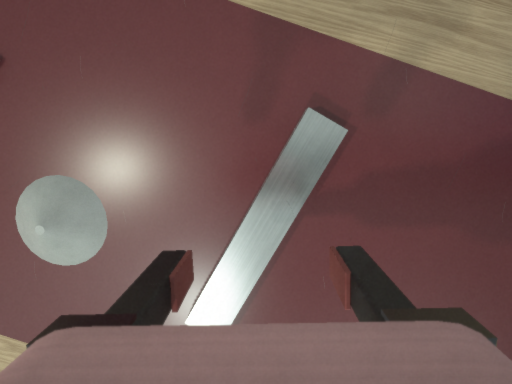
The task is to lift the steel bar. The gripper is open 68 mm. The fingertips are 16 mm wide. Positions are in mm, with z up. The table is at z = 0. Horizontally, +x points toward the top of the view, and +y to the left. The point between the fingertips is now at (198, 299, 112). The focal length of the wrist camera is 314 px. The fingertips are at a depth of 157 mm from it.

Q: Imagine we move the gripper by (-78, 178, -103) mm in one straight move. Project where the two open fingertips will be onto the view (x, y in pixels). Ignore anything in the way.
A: (22, 300) and (97, 298)

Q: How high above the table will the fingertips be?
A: 9 mm

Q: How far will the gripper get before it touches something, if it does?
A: All the way

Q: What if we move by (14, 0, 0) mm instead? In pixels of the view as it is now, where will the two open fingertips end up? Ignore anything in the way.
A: (192, 237) and (330, 233)

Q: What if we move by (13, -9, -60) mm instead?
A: (226, 212) and (326, 210)

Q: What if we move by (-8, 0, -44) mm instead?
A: (209, 249) and (315, 247)

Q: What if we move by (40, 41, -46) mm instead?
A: (143, 175) and (251, 172)

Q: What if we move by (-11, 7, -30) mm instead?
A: (193, 262) and (306, 260)

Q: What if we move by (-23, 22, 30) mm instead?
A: (126, 343) and (287, 340)

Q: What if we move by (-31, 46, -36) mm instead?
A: (135, 287) and (242, 285)
